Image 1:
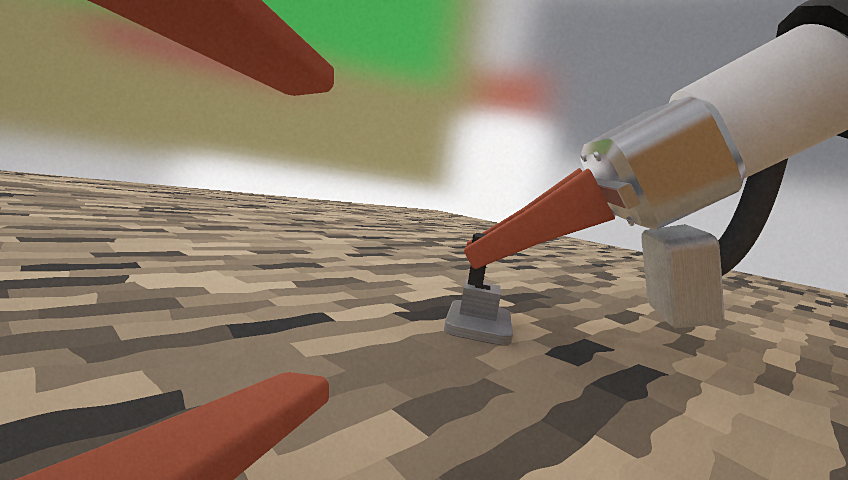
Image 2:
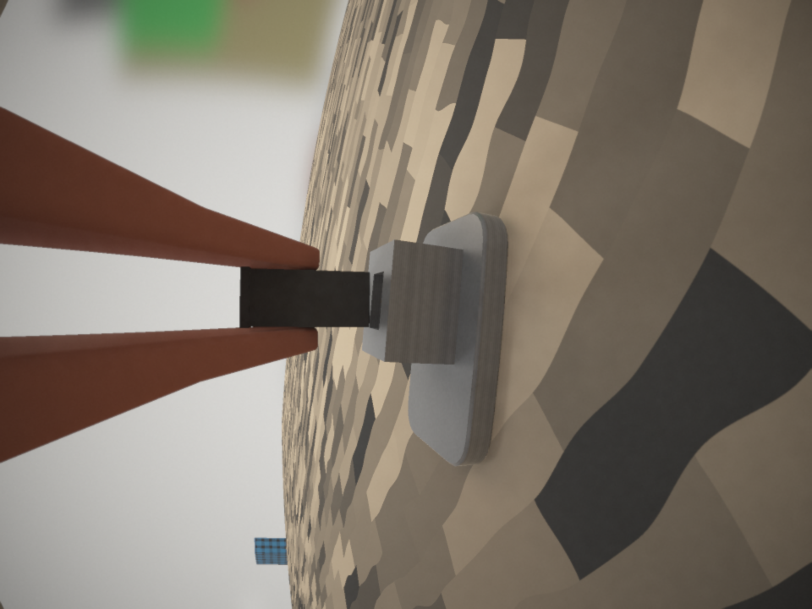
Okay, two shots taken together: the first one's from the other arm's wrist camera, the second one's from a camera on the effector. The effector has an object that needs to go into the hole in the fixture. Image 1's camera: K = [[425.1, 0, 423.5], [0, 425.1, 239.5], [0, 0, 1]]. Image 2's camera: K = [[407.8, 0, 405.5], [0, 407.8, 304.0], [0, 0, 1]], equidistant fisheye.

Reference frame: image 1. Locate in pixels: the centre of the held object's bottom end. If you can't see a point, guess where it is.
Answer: [475, 282]

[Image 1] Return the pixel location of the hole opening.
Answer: [482, 286]

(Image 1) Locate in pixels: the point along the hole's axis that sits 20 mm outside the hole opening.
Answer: [488, 252]

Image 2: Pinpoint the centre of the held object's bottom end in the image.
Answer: [365, 299]

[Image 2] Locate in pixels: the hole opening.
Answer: [376, 300]

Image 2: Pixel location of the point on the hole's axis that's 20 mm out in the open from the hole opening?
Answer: [283, 292]

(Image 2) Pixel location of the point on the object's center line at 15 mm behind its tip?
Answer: [299, 298]

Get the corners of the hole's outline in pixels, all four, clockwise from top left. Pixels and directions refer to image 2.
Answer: [373, 274], [383, 271], [379, 330], [369, 327]

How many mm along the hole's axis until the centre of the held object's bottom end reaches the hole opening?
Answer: 1 mm

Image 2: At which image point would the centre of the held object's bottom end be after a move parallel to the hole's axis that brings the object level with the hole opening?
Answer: [371, 300]

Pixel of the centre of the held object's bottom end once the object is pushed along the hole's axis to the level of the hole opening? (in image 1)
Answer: [475, 285]

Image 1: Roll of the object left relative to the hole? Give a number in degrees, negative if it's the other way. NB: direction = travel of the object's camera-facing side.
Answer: 0

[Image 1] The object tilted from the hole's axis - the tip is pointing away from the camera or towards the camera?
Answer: away

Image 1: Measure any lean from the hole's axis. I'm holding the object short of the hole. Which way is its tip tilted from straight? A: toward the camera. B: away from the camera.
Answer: B

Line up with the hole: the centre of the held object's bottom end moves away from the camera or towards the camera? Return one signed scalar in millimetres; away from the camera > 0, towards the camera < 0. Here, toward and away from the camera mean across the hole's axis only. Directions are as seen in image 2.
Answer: -4

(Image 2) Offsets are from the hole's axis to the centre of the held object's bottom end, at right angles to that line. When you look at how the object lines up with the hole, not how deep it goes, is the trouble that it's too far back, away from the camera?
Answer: Yes
